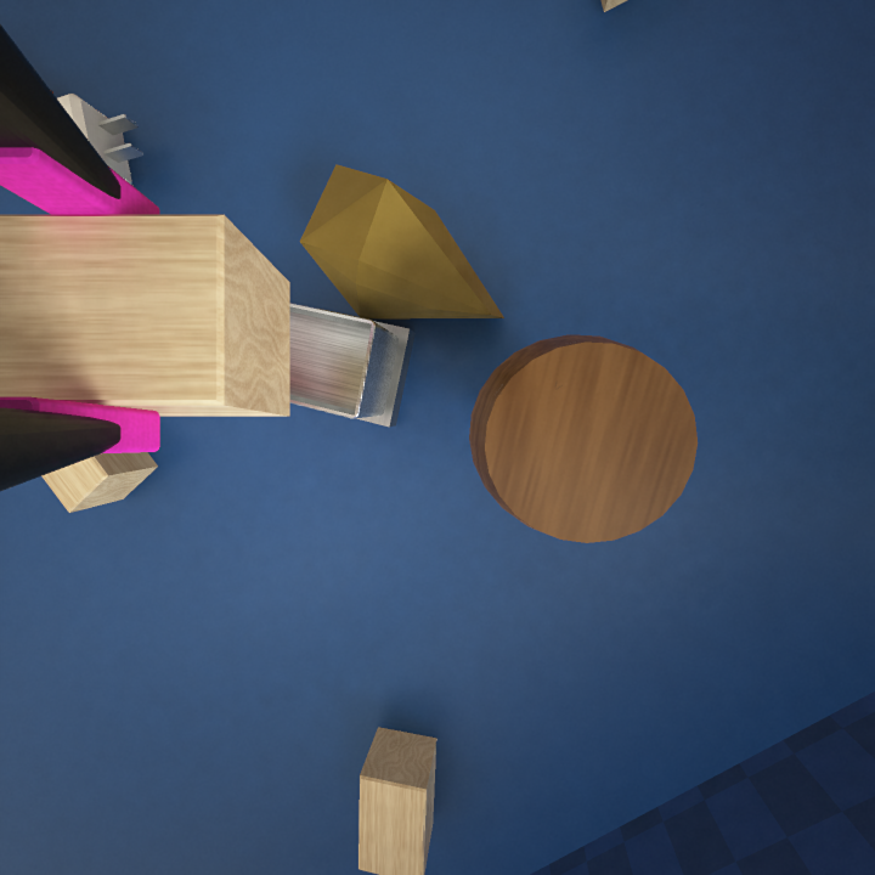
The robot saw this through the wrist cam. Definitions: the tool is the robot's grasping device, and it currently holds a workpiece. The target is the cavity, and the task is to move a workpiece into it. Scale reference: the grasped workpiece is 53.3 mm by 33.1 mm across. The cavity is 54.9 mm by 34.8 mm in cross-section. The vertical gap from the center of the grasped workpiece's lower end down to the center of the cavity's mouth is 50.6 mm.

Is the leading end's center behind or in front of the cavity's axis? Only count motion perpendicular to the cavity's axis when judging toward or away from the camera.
in front

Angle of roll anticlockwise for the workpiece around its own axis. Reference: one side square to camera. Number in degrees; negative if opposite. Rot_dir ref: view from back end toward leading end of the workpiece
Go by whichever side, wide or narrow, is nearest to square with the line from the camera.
20

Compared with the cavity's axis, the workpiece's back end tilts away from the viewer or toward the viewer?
toward

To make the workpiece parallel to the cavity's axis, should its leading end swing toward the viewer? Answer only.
yes

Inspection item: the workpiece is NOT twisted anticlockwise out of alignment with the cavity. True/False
False

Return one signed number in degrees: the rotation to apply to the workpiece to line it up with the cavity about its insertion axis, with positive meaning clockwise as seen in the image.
14

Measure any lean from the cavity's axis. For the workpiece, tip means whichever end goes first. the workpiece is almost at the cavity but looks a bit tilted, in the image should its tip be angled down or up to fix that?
its tip should be angled up.

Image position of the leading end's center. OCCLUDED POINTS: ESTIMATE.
(184, 350)

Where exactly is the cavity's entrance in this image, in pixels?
(296, 355)

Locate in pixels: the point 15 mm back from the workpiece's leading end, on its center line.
(130, 331)

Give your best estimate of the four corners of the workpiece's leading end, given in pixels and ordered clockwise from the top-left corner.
(80, 287), (287, 287), (287, 413), (80, 413)

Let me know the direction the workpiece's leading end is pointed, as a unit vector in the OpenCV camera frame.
[0.00, 0.00, 1.00]

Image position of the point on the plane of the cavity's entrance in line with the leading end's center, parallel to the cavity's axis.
(298, 368)

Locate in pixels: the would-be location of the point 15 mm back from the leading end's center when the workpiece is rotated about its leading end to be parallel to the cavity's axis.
(120, 339)

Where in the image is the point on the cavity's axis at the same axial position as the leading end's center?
(180, 328)
